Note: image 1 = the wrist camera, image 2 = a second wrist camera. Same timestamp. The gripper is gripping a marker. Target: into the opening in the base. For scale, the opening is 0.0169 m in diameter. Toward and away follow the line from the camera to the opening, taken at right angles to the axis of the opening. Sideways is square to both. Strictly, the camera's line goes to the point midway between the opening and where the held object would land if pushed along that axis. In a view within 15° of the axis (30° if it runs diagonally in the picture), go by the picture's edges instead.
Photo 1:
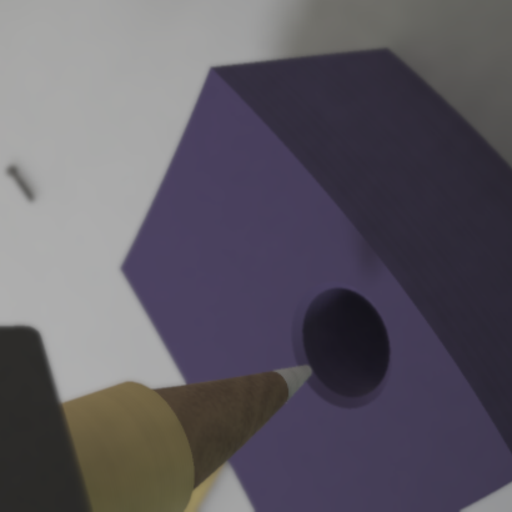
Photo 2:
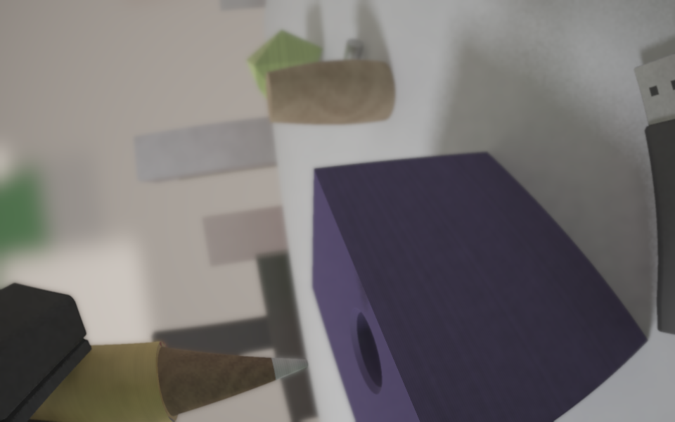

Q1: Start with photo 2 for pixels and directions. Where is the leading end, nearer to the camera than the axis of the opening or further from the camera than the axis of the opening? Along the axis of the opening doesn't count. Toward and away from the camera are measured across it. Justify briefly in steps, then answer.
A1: Photo 2: leading end at (307, 362), opening at (364, 351)
Photo 1: leading end at (306, 370), opening at (339, 346)
Let g be the gap along the axis, d the offset away from photo 2's camera, and s the offset downward in photo 2
s ≈ -0.4 mm
In photo 2 it looks 10.9 mm out along the axis: 0.97 g + 0.25 d = 10.9
In photo 1 it looks 5.0 mm out along the axis: 0.68 g + 0.72 d + 0.15 s = 5.0
Solving: g = 12.5 mm, d = -4.7 mm
Final answer: Nearer
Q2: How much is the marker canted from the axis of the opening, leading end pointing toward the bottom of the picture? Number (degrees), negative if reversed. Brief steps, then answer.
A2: Leading end at (307, 362)
30 mm back along its center line: (152, 382)
If it were straight, that would be at (157, 385)
The difference has a component of 2.9 px toward the top of the picture
At about 5.18 px/mm, that's 2.9 / 5.18 = 0.6 mm
Its back end leans asin(0.6 / 30) = 1° that way, so its leading end points toward the bottom of the picture
Final answer: 1
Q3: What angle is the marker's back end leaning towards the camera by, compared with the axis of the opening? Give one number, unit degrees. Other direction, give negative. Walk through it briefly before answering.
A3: Leading end at (307, 362)
30 mm back along its center line: (152, 382)
If it were straight, that would be at (157, 385)
The difference has a component of 4.2 px nearer to the camera
At about 1.79 px/mm, that's 4.2 / 1.79 = 2.3 mm
Its back end leans asin(2.3 / 30) = 4° that way, so its leading end points further from the camera
Final answer: 4
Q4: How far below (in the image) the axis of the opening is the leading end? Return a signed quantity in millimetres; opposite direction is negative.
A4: -0.4
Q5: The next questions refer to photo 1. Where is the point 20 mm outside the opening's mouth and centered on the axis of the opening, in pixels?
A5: (243, 400)
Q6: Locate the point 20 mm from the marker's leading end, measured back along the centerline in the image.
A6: (194, 429)
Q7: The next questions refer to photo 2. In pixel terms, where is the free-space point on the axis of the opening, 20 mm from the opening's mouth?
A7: (270, 372)
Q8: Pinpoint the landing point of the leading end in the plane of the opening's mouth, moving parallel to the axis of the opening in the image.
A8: (369, 347)
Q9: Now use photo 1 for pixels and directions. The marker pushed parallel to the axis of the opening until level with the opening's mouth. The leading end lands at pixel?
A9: (361, 337)
